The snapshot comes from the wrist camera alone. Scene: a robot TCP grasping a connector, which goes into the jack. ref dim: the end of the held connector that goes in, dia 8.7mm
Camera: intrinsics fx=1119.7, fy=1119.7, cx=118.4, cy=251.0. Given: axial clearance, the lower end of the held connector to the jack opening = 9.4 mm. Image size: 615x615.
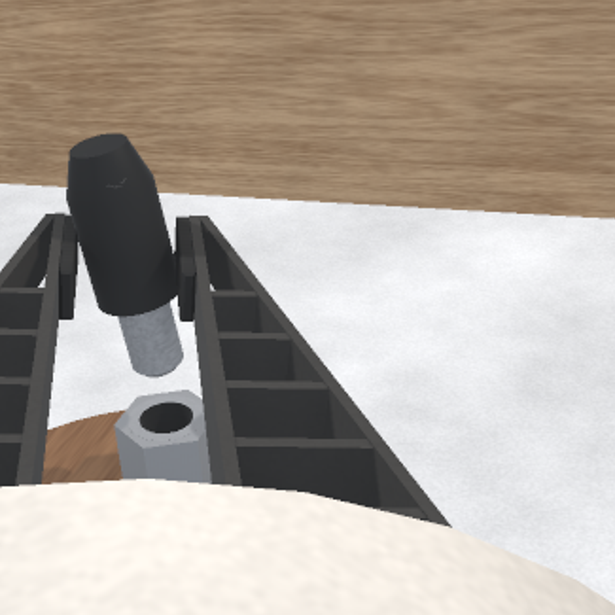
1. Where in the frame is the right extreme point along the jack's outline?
[193, 414]

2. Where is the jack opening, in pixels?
[166, 417]

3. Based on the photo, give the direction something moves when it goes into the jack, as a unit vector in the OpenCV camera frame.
[0.13, 0.89, 0.43]

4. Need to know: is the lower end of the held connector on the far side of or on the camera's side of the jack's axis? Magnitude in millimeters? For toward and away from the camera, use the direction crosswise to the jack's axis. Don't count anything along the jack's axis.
Far side, 1.0 mm

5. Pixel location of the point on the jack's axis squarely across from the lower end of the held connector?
[159, 370]

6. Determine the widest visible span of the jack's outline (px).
54 px

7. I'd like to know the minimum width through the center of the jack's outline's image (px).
31 px

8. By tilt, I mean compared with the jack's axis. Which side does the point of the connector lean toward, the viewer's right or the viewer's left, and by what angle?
The viewer's right, 7°

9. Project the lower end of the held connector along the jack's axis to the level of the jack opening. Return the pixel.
[166, 414]

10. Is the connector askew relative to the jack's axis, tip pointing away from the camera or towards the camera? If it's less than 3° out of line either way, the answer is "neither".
neither

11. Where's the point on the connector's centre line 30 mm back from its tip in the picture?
[114, 204]

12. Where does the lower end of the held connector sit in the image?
[159, 366]
